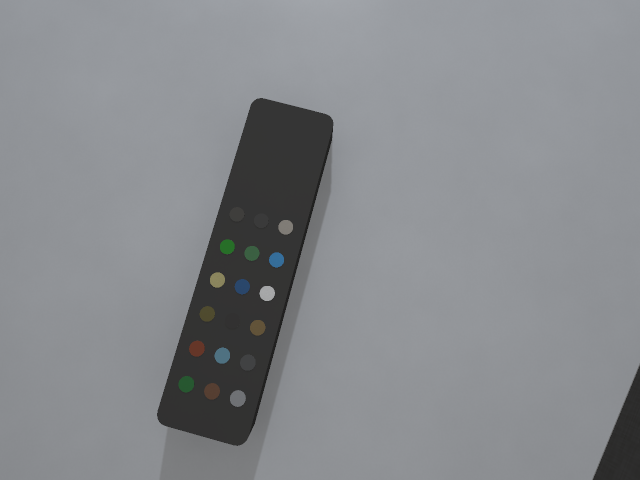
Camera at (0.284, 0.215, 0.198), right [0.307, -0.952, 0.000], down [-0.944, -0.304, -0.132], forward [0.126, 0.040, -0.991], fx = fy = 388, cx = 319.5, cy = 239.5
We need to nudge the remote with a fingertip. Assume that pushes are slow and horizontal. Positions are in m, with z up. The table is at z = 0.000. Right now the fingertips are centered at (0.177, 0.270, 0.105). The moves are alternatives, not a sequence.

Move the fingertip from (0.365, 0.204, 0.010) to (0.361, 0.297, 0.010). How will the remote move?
It slides, and turns counterclockwise by about 35° (seen from above).

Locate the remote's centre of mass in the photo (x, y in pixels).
(252, 262)

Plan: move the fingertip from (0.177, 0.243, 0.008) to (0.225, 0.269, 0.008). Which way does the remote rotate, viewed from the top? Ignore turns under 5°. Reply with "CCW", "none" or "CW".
CW

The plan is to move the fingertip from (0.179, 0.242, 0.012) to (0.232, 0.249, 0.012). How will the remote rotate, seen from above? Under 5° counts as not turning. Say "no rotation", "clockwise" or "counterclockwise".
no rotation

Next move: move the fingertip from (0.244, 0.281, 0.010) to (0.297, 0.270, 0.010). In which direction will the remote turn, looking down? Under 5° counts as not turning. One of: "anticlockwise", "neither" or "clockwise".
neither

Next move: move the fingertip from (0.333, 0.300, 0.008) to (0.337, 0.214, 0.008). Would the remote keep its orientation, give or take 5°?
No

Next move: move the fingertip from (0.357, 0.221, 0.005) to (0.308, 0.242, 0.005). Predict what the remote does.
It slides, and turns counterclockwise by about 15° (seen from above).

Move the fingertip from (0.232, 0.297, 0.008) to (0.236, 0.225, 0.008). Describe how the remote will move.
It slides, and turns counterclockwise by about 30° (seen from above).

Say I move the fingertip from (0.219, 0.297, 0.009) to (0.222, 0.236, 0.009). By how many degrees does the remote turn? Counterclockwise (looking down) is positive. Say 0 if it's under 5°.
22

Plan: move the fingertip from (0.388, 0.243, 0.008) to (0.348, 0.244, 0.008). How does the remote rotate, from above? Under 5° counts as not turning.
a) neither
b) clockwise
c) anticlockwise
a

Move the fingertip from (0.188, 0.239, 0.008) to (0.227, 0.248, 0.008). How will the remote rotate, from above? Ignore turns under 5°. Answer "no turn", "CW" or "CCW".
no turn

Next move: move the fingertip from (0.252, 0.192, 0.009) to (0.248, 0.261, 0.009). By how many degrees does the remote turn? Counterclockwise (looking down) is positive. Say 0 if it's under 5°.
-26
